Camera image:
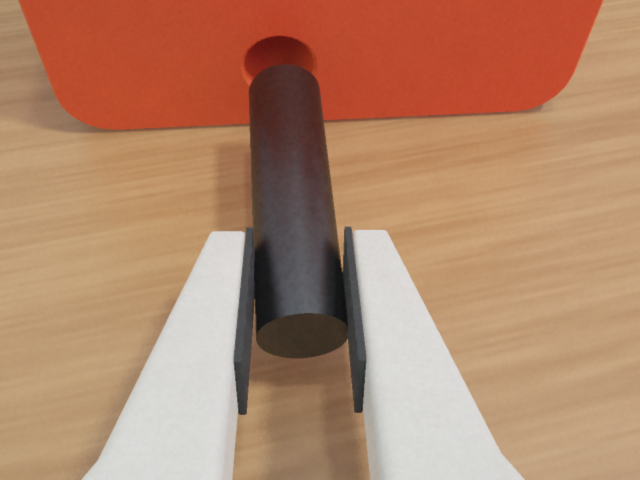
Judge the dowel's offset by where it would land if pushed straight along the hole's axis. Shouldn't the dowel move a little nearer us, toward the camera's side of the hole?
No
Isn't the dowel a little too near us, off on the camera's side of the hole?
Yes
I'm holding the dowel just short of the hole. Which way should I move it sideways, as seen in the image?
Left.
